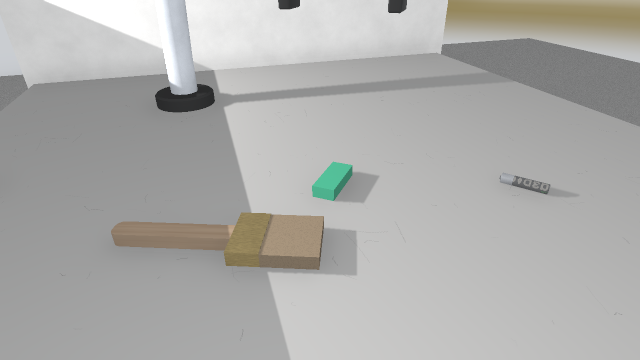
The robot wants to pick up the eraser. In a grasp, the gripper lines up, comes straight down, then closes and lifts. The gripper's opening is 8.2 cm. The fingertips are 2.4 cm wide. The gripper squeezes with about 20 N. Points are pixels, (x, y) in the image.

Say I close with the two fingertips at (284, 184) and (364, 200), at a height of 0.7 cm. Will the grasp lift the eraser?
Yes.
